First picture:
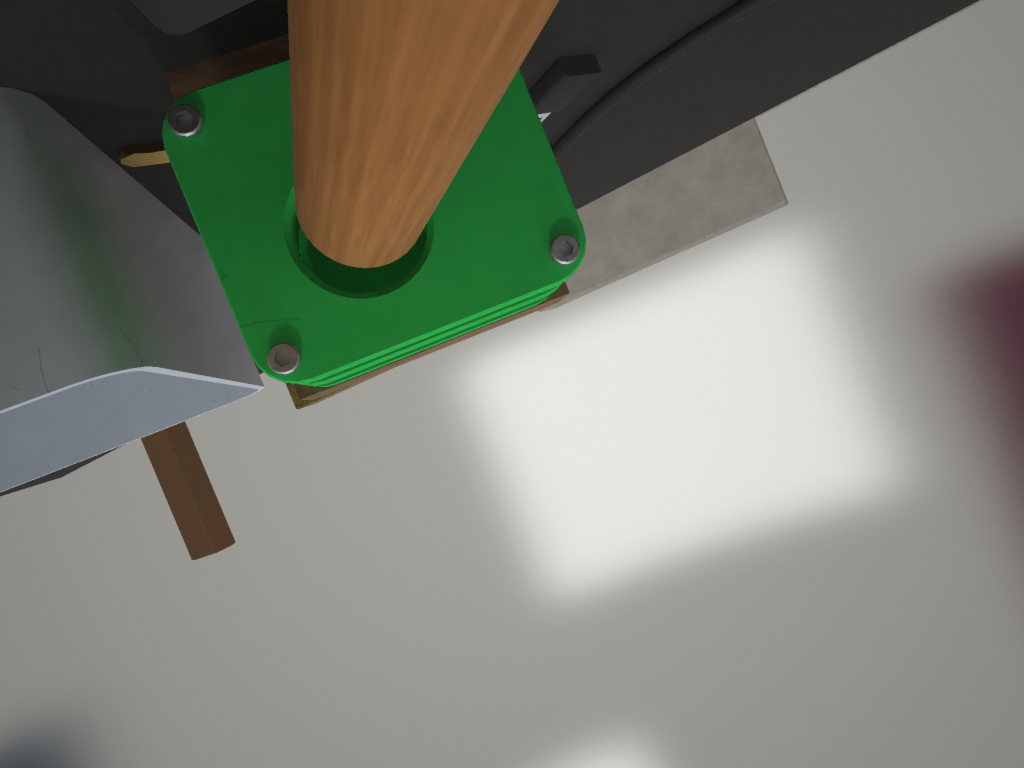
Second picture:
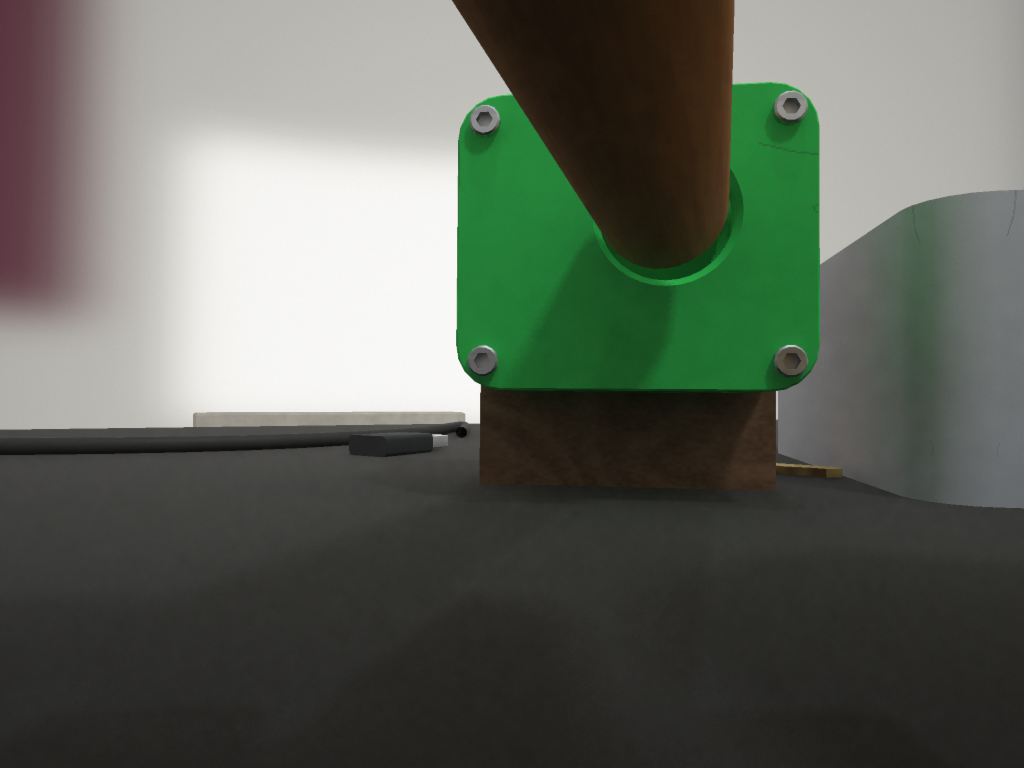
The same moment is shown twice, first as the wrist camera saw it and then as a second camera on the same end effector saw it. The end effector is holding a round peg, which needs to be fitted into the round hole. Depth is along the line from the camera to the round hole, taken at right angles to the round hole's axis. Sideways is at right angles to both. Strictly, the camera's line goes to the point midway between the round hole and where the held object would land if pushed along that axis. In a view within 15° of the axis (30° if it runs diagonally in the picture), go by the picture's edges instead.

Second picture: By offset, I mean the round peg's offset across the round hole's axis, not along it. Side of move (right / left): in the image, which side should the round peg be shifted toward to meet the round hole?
Right
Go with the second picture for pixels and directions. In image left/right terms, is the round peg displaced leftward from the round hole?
Yes
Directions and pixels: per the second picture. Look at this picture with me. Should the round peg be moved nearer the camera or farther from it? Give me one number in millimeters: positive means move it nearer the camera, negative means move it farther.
-1 mm
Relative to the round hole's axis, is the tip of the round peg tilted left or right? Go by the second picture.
right
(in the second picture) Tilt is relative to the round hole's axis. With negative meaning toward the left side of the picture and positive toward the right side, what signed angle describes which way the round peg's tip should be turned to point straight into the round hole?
-10.7°
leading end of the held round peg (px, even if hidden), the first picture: [360, 208]
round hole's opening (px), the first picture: [359, 224]
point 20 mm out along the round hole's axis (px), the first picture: [345, 190]
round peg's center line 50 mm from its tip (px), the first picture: [400, 56]
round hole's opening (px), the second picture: [666, 211]
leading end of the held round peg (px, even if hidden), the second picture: [663, 209]
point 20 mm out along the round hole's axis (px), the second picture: [681, 175]
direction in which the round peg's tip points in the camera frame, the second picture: [0.30, 0.05, 0.95]
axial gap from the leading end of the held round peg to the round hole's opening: 5 mm
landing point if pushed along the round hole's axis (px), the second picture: [659, 217]
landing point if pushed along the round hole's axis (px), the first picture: [363, 217]
